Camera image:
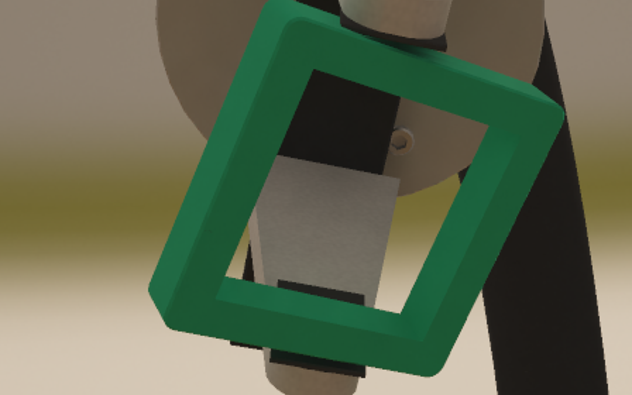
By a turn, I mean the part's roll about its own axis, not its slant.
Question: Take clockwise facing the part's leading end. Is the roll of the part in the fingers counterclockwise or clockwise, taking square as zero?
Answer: clockwise

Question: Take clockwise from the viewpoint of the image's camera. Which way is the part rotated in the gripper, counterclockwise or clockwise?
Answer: clockwise

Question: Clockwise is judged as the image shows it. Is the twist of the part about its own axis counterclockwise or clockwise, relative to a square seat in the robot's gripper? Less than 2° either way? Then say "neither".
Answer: clockwise
